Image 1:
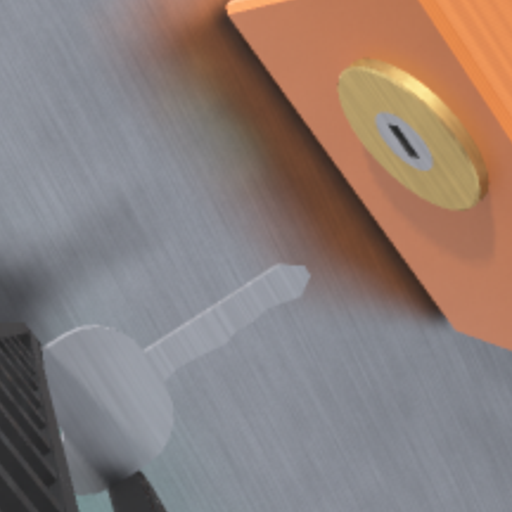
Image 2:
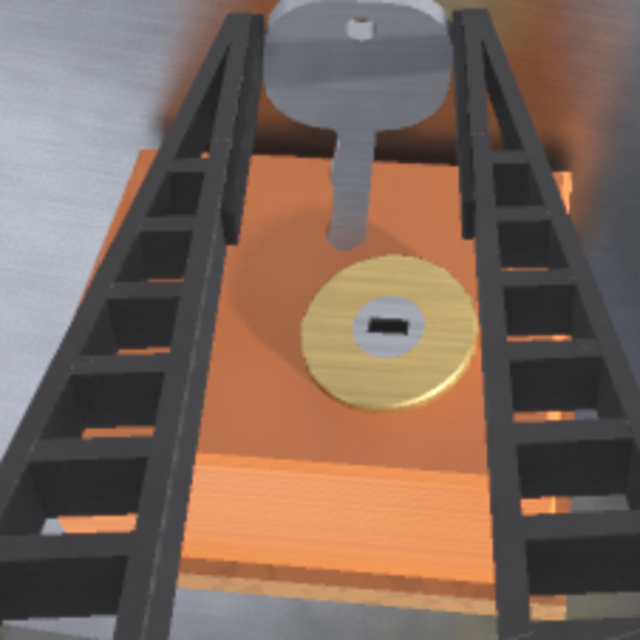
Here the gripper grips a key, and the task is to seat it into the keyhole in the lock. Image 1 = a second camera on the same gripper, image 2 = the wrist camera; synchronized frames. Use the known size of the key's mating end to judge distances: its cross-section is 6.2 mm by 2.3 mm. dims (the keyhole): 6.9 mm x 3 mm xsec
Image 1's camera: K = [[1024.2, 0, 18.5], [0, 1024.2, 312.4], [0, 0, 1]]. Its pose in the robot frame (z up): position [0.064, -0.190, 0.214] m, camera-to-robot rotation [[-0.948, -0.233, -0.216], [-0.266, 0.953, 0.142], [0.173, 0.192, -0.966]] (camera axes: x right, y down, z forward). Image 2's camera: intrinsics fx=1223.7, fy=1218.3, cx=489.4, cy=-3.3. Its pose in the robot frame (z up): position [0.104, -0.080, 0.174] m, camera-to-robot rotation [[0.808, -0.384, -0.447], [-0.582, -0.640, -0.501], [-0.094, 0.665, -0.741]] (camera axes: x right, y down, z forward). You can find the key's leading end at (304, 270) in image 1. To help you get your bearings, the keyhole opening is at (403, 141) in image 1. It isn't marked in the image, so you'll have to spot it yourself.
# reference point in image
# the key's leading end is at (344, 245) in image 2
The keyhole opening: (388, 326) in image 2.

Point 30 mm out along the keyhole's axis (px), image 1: (263, 263)
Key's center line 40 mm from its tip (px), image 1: (93, 406)
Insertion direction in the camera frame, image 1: [0.75, -0.66, 0.00]
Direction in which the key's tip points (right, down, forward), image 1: [0.84, -0.54, 0.04]
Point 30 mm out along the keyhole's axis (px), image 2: (372, 215)
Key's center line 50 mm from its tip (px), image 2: (362, 9)
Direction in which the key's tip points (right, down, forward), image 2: [-0.13, 0.73, 0.67]
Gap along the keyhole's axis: 26.1 mm
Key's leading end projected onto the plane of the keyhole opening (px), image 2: (360, 339)
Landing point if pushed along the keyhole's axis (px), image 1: (428, 162)
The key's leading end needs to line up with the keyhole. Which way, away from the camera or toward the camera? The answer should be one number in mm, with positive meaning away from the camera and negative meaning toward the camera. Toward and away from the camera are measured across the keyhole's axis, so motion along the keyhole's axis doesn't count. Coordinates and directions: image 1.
1.1
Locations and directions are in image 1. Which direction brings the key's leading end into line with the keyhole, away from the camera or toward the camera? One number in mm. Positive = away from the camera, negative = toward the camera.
1.1
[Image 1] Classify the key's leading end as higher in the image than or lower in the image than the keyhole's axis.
Lower
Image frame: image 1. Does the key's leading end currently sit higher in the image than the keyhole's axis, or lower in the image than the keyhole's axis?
Lower
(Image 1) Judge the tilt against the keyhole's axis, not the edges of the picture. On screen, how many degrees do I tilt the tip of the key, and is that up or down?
8°, up
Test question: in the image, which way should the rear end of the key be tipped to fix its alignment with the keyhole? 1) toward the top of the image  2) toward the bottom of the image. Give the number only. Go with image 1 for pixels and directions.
2
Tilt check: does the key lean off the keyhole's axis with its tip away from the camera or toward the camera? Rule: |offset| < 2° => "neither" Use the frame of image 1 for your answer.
Away
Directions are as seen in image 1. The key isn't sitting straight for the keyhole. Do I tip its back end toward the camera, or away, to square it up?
Away
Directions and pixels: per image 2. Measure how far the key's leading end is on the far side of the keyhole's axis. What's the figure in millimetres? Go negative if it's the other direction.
-1.6
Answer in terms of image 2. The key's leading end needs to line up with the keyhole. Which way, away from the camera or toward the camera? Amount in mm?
Away, 1.6 mm
